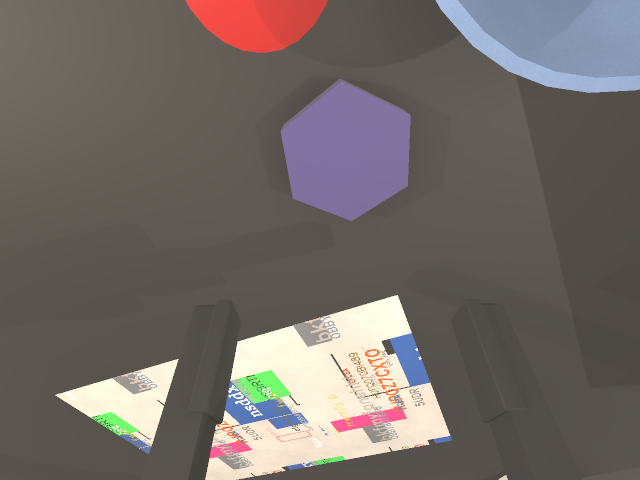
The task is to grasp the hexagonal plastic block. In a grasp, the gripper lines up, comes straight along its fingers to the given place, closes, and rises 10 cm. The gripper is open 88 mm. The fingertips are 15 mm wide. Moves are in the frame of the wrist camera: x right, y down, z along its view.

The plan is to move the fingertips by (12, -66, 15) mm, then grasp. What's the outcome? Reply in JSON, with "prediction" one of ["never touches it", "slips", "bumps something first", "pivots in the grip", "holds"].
{"prediction": "holds"}

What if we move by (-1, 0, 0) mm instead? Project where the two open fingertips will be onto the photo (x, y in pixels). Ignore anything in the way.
(233, 311) and (453, 310)

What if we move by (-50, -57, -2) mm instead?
(108, 169) and (330, 167)

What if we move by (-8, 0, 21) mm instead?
(232, 301) and (419, 300)

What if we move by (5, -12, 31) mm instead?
(263, 273) and (438, 272)

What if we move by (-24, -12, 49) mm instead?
(218, 270) and (374, 269)

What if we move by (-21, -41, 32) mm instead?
(213, 215) and (387, 214)
